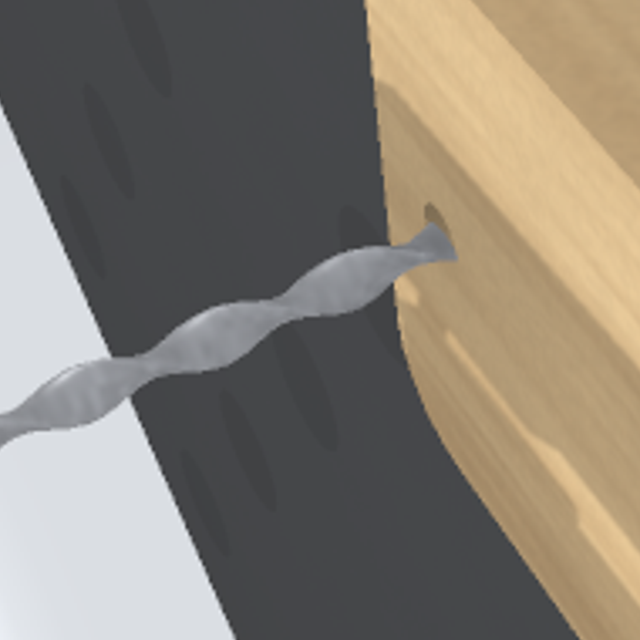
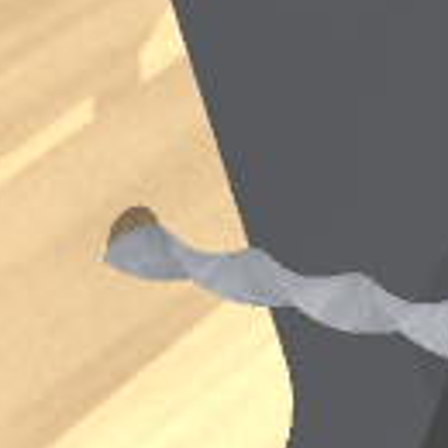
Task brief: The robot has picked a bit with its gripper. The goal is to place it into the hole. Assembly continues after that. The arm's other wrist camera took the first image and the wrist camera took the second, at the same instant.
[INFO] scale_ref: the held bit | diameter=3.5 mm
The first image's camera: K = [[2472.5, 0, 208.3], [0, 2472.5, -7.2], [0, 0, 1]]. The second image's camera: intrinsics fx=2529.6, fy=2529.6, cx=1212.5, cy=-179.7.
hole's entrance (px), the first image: [439, 232]
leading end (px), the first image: [444, 241]
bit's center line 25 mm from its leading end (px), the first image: [73, 398]
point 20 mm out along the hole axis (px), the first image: [147, 356]
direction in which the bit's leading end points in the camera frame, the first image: [0.90, -0.35, 0.25]
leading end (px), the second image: [125, 245]
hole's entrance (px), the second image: [133, 236]
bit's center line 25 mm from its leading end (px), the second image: [413, 317]
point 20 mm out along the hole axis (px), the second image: [360, 292]
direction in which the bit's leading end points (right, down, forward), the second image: [-0.89, -0.10, 0.45]
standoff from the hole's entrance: 0.1 mm
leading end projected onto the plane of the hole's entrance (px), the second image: [123, 244]
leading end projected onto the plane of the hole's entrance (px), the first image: [446, 240]
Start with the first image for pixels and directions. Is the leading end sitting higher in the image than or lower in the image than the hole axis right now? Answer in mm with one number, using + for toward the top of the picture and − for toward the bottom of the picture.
-0.6
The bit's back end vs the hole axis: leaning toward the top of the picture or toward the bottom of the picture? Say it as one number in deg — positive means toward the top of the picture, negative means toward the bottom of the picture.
0
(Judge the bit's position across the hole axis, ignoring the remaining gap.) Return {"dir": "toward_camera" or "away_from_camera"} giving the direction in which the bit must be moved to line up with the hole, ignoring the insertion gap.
{"dir": "away_from_camera"}
